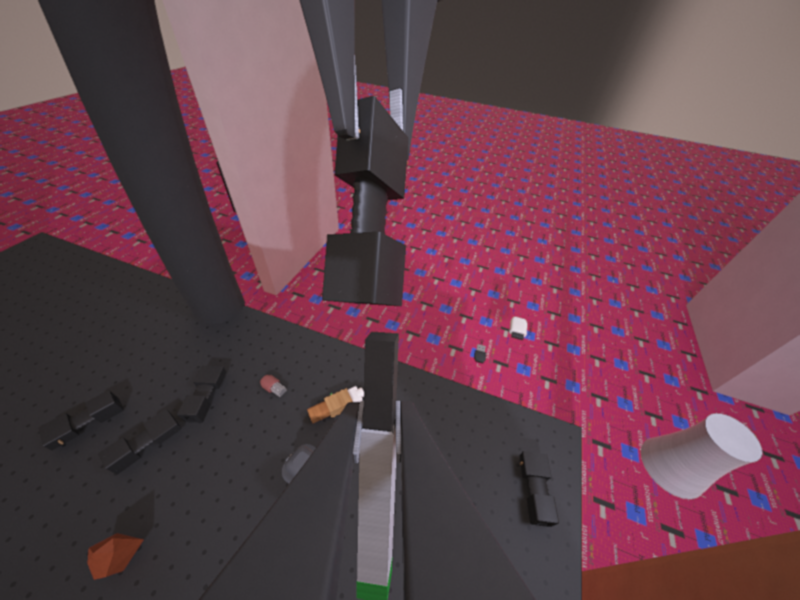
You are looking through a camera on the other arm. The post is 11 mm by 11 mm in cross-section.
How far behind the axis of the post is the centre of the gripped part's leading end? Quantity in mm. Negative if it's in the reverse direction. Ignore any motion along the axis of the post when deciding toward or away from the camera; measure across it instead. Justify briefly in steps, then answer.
Leading end at (363, 303), post at (382, 336)
Gap along the axis ≈ 11.6 mm
Pushed straight on, it lands at (362, 333)
Its miss has a component of 2.6 px away from the viewer
Scale that way ≈ 0.77 px/mm
Offset = 2.6 / 0.77 = 3.4 mm
=> 3.4
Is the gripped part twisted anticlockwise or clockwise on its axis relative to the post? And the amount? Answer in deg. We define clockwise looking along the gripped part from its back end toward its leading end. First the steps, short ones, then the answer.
Across its leading end, its midline runs from (338, 302) to (390, 305)
Matched to the post, that would run from (334, 301) to (393, 305)
So it's rolled about 19° clockwise
=> 19° clockwise
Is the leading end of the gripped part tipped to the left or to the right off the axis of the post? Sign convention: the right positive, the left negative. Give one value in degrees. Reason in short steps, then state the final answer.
Leading end at (363, 303)
50 mm back along its center line: (373, 172)
If it were straight, that would be at (366, 162)
The difference has a component of 6.5 px to the right
At about 2.77 px/mm, that's 6.5 / 2.77 = 2.3 mm
Its back end leans asin(2.3 / 50) = 3° that way, so its leading end points to the left
=> -3
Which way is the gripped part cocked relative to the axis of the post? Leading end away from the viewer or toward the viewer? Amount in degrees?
13° toward
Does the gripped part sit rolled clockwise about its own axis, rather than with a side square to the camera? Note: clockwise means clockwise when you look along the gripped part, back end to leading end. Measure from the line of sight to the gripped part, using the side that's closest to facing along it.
Yes
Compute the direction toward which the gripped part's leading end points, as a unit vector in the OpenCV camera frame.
[-0.07, 1.00, -0.03]
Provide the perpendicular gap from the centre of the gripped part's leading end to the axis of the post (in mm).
8.2
